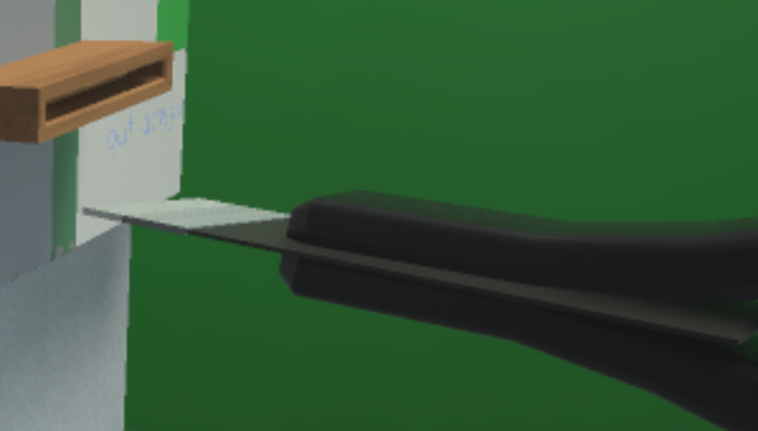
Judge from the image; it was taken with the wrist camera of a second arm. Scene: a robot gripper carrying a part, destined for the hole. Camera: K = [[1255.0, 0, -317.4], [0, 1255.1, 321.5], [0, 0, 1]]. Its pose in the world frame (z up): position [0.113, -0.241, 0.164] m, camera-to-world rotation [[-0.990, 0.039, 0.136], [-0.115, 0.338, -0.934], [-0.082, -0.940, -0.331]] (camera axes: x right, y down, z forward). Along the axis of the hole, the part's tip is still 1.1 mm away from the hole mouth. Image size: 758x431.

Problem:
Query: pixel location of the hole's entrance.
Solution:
(110, 89)
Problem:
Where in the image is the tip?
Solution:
(143, 205)
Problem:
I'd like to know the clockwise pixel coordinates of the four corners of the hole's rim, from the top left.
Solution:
(47, 102), (166, 59), (165, 77), (47, 123)
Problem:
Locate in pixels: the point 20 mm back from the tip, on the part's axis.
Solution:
(358, 246)
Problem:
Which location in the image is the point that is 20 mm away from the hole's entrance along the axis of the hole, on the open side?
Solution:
(345, 101)
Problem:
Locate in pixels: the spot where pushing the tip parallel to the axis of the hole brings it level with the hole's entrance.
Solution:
(132, 204)
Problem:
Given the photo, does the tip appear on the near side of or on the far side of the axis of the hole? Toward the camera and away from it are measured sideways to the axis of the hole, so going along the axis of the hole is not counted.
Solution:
far side
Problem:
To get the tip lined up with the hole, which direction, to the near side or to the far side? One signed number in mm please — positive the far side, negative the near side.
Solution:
-8
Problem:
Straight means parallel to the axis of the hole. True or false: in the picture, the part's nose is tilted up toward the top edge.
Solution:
True
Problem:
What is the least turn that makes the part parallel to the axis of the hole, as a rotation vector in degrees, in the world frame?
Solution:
[2, 2, 5]
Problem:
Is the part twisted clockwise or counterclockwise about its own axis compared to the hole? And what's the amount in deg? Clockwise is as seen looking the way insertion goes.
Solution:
clockwise, 11°
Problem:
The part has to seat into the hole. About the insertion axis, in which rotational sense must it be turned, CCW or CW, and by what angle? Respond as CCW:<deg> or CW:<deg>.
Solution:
CCW:11
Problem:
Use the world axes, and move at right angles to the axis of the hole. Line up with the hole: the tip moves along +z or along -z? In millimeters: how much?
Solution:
+z, 12 mm
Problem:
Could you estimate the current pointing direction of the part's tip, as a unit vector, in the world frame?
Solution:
[0.75, -0.66, 0.05]
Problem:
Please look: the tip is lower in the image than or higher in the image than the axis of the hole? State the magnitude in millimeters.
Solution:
lower, 11 mm
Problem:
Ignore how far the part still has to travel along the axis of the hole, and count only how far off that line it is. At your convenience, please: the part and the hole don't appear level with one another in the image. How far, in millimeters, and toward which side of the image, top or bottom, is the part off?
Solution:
Toward the bottom, 11 mm
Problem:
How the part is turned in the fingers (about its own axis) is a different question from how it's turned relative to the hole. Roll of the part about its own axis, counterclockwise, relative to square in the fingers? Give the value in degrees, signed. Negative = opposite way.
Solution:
0
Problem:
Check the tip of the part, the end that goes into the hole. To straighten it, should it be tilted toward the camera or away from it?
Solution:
Toward the camera
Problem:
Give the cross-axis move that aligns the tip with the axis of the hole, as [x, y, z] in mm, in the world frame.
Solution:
[3.3, 4.4, 12.2]
